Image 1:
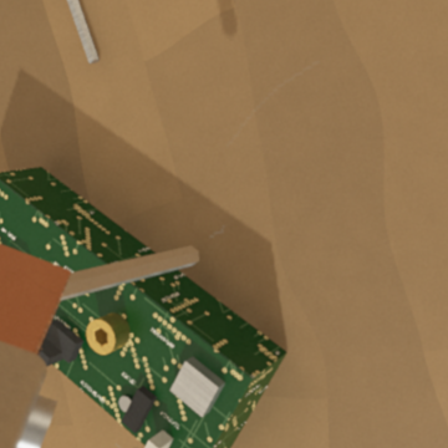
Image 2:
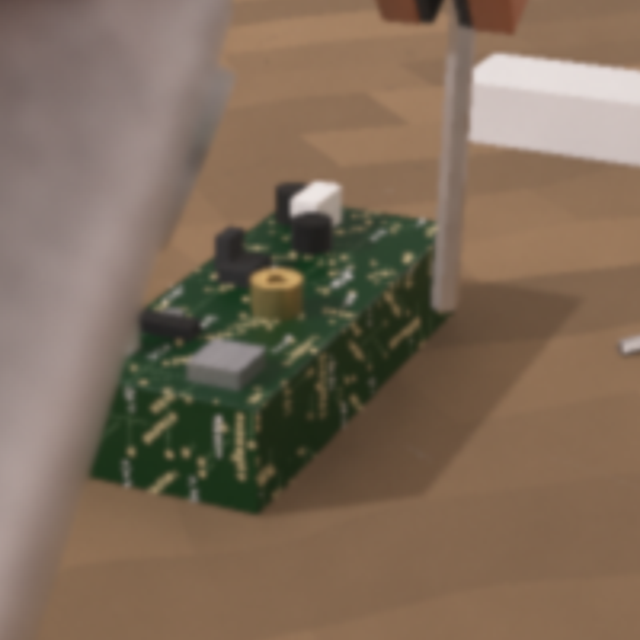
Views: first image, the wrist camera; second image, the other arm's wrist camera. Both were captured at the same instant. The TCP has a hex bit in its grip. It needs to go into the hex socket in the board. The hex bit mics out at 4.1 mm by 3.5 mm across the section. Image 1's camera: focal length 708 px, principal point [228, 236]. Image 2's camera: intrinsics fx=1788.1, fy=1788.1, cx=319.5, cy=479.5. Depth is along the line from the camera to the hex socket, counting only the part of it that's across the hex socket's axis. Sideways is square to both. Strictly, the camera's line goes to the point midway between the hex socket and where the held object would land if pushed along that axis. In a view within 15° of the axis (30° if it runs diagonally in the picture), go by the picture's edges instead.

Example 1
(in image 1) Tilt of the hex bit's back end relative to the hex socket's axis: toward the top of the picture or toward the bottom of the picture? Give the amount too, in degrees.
4 degrees up
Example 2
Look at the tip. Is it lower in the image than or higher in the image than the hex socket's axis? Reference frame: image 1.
Higher
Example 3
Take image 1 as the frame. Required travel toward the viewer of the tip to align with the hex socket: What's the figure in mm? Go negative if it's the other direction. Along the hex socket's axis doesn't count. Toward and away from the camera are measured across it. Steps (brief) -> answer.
Image 1: tip at [192, 255], hex socket at [100, 337]
Image 2: tip at [444, 308], hex socket at [276, 278]
Let g be the gap along the axis, d the offset away from image 1's camera, and s the offset downward in image 1
s ≈ -8.6 mm
In image 1 it looks -22.9 mm out along the axis: 0.69 g + 0.72 d + 0.03 s = -22.9
In image 2 it looks -4.8 mm out along the axis: 0.93 g + 0.33 d - 0.18 s = -4.8
Solving: g = 6.6 mm, d = -37.7 mm
Answer: -37.7
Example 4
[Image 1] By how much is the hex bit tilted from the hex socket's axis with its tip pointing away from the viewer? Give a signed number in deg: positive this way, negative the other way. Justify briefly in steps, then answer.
If it were straight, the hex bit would be seen about 34° from end-on
It's seen about 38° from end-on
Its back end leans 38 - 34 = 4° away from the viewer, so its tip points toward the viewer
Answer: -4
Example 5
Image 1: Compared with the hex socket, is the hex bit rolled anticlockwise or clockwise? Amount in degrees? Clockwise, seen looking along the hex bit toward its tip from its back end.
1 degree anticlockwise
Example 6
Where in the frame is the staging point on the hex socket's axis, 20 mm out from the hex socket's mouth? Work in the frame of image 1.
[39, 364]
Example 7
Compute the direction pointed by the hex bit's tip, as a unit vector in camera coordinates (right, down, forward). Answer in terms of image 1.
[0.55, -0.12, 0.82]
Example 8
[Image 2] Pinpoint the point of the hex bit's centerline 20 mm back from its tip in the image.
[452, 179]
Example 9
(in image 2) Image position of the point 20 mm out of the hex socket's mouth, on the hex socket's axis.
[274, 164]
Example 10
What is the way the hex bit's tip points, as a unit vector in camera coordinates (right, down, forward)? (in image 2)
[-0.03, 0.91, 0.41]
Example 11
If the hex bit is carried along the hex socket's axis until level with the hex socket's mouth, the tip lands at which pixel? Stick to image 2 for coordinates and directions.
[443, 347]
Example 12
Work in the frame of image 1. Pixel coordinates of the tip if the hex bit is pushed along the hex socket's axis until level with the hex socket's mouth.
[209, 249]
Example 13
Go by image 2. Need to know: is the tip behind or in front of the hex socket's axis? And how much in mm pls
27.6 mm in front
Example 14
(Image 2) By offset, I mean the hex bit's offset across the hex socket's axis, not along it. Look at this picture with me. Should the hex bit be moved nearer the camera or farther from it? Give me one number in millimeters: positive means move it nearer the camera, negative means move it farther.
-27.6 mm
